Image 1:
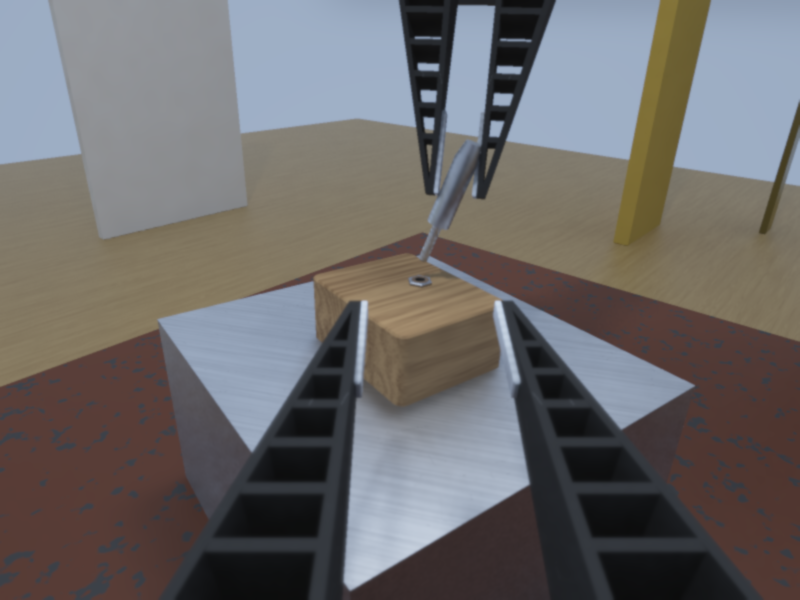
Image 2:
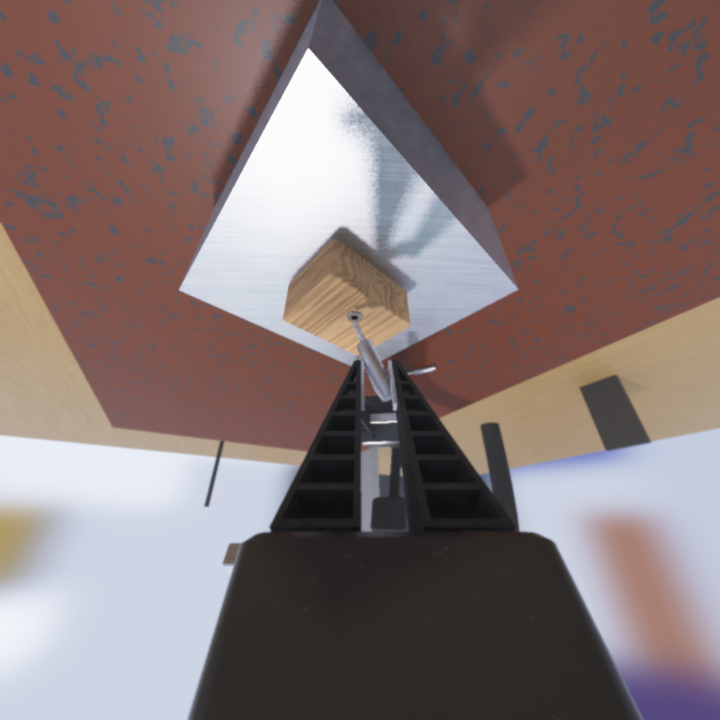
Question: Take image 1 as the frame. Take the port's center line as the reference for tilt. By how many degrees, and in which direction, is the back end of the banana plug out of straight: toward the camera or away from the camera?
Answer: 4°, toward the camera

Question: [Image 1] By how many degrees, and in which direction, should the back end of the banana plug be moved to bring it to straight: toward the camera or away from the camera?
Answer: 4°, away from the camera

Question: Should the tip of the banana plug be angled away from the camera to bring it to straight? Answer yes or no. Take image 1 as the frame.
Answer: no

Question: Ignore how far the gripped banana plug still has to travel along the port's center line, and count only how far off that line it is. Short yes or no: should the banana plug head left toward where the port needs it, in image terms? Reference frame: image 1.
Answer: Yes

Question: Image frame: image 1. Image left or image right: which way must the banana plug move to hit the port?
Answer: Image left

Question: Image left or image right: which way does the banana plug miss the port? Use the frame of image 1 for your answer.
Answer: Image right

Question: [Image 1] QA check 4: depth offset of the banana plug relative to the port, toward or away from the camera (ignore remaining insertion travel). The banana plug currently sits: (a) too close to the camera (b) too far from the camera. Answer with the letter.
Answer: b

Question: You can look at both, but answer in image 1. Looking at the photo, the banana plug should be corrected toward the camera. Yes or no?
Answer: Yes

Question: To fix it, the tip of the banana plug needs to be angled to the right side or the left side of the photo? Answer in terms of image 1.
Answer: It needs to be angled to the right side.

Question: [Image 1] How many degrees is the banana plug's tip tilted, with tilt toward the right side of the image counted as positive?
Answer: -19°

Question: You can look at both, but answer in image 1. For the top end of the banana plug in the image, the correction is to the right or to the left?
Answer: left
